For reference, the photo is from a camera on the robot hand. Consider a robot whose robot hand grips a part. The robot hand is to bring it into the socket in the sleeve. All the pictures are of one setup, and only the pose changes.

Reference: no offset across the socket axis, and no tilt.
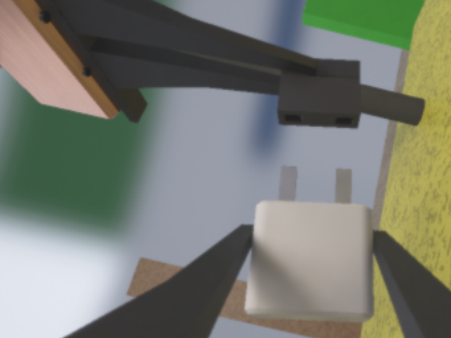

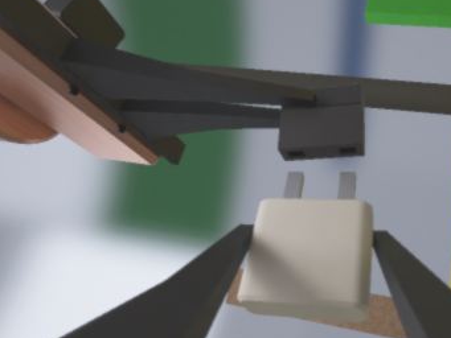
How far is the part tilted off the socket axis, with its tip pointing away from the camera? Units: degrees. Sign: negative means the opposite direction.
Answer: 10.6
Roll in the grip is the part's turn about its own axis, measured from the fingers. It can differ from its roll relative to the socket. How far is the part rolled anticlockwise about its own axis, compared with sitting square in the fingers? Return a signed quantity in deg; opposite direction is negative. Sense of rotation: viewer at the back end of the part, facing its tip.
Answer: 10.6
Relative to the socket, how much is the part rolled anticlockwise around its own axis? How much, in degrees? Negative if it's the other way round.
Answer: -2.5
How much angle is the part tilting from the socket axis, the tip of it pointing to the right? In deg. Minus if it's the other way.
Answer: 4.8
